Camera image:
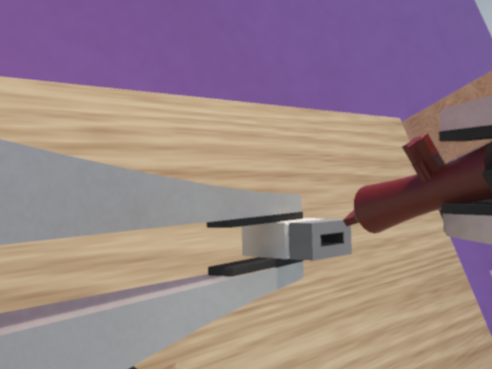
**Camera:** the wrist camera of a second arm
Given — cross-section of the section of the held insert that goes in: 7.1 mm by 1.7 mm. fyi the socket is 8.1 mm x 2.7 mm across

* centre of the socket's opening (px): (332, 239)
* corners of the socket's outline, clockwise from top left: (320, 234), (343, 231), (344, 243), (320, 246)
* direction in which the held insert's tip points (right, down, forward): [-0.66, 0.26, 0.71]
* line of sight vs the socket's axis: 50 degrees
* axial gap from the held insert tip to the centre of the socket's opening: 6 mm
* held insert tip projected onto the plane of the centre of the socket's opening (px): (331, 214)
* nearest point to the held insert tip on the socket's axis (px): (353, 240)

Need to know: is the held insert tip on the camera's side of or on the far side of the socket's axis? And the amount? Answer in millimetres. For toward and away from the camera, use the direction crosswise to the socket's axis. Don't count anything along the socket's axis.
0 mm

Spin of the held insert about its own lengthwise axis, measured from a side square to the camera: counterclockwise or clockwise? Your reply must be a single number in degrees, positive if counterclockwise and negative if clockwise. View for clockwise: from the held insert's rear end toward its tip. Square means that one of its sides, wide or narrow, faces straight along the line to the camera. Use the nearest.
19

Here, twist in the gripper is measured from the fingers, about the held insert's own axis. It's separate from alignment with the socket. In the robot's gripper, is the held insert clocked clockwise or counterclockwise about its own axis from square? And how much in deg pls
28 degrees counterclockwise

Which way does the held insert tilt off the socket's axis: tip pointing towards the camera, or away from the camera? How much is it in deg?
8 degrees away

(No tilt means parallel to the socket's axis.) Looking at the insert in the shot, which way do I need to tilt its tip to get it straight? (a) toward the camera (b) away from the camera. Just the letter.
a

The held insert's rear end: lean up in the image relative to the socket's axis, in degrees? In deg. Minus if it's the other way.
12

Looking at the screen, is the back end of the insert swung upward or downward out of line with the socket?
upward

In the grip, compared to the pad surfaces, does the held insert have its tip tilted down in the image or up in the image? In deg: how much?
13 degrees down

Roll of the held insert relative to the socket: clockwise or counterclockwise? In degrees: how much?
28 degrees counterclockwise

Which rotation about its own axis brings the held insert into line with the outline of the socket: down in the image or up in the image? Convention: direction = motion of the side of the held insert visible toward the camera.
up
